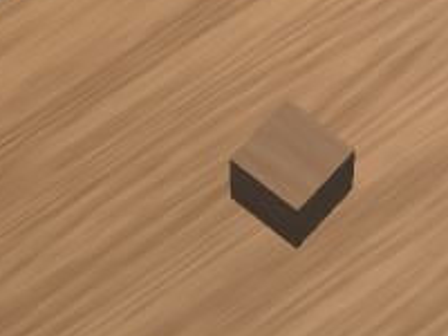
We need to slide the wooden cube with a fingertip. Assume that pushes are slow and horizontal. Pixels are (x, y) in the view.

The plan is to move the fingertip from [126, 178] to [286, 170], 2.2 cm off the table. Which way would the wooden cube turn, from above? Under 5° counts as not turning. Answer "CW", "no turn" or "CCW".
no turn
